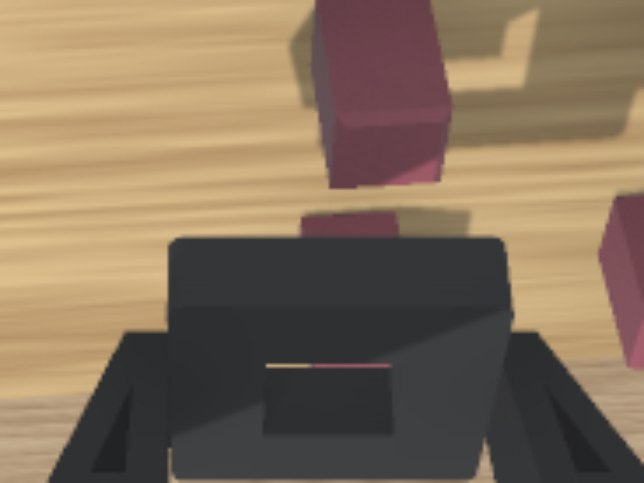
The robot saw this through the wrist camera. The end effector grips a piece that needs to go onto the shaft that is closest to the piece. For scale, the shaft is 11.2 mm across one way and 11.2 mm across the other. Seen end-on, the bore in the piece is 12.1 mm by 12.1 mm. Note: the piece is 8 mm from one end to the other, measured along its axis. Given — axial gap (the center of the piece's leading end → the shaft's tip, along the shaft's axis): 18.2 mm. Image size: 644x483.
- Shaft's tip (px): [391, 156]
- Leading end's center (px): [328, 330]
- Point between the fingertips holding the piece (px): [328, 379]
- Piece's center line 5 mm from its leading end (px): [330, 376]
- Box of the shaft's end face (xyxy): [341, 121, 443, 189]
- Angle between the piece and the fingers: 26°
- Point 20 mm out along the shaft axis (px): [422, 325]
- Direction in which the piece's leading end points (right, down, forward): [0.00, -0.81, 0.59]
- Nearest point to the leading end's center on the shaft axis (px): [419, 309]
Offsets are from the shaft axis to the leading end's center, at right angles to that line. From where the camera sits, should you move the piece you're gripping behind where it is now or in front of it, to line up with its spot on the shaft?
In front
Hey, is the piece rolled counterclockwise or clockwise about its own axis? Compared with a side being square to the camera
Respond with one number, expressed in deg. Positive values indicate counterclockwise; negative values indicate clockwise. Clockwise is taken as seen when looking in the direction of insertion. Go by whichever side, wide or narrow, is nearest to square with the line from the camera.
-5
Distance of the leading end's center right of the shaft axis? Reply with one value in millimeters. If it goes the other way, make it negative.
-8.5
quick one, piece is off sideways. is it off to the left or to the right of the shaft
to the left
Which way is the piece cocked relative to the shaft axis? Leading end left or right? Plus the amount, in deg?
Right, 5°
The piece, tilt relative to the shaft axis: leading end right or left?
Right
